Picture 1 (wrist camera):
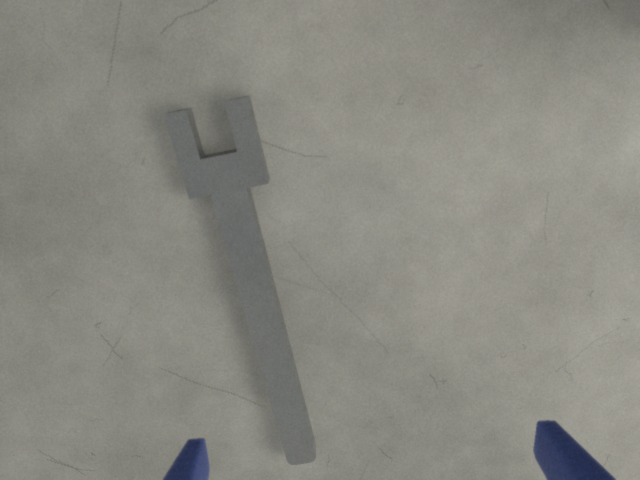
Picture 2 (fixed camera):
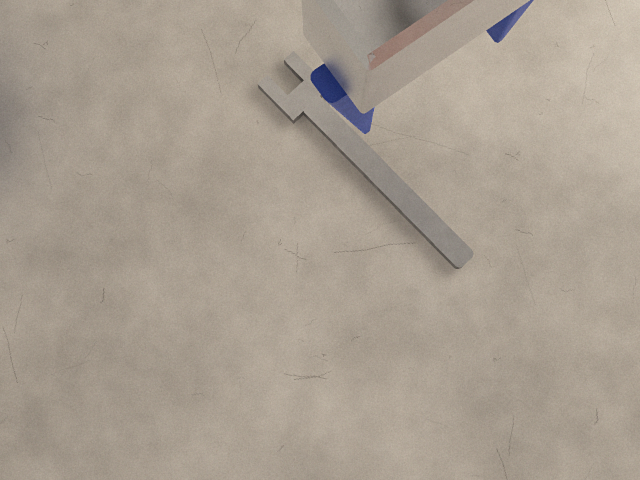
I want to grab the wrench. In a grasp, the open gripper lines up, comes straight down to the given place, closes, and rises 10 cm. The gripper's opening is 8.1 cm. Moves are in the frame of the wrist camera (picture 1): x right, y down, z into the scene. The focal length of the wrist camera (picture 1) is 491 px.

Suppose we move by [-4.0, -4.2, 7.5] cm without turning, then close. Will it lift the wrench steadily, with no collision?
Yes

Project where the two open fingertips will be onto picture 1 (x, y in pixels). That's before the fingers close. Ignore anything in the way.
[151, 266] and [353, 256]

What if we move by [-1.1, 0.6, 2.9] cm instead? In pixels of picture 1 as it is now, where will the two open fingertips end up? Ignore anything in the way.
[192, 432] and [456, 418]

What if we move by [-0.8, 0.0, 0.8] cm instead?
[182, 440] and [489, 424]

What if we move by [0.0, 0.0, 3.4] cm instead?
[231, 407] and [488, 394]

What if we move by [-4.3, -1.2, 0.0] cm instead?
[33, 405] and [360, 388]
